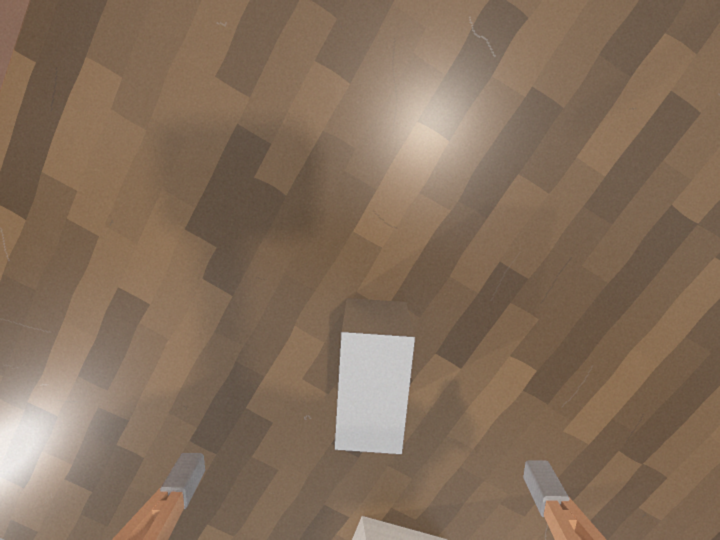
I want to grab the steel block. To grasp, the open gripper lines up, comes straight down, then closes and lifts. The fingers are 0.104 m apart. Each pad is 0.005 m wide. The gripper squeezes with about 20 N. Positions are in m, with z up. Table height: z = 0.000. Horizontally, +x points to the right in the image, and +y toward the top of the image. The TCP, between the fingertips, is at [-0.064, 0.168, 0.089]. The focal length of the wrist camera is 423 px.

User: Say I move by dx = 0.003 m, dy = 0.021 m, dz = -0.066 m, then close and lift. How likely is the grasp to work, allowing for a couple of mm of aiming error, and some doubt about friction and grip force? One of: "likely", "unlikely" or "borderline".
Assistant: likely
